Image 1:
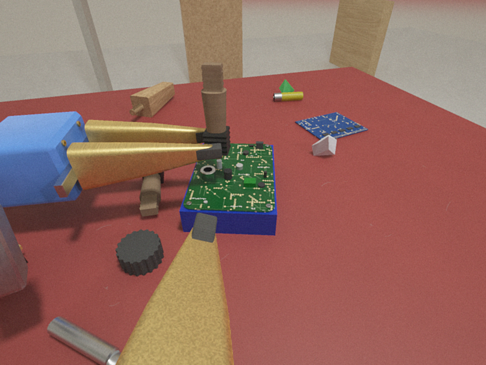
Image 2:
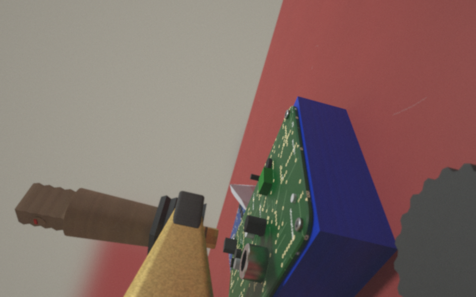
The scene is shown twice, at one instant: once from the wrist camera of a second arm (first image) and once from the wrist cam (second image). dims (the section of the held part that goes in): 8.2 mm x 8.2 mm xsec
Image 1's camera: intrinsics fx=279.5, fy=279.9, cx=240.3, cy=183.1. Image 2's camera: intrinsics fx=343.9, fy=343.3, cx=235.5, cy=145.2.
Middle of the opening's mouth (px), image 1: (207, 169)
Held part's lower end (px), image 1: (218, 157)
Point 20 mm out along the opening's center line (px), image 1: (206, 151)
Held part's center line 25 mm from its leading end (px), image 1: (216, 132)
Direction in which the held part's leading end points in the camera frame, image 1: [0.01, 0.82, 0.58]
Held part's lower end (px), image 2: (216, 238)
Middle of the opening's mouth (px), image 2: (243, 260)
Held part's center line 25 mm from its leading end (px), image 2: (159, 227)
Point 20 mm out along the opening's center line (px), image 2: (195, 250)
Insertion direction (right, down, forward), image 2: [0.96, 0.24, 0.11]
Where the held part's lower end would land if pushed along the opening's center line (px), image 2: (242, 244)
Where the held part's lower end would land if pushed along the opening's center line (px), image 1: (219, 167)

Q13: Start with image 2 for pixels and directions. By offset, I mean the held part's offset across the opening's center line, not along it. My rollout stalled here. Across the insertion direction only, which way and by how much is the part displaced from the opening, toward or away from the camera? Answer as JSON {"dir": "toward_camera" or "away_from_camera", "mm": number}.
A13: {"dir": "away_from_camera", "mm": 8.6}

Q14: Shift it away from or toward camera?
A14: Toward

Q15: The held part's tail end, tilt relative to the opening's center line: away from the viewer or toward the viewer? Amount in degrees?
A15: 2° away

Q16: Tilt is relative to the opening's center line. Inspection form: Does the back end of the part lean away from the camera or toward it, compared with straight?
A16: The back end leans 2° away from the camera.

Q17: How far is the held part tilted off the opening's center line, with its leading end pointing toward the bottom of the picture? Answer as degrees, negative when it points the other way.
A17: -1

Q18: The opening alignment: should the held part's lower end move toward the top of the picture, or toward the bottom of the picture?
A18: Down

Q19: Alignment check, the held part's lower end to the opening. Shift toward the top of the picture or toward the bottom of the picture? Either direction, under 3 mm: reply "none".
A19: Down

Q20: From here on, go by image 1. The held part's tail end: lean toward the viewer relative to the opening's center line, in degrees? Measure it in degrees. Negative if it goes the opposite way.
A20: -2

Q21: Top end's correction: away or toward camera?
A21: toward
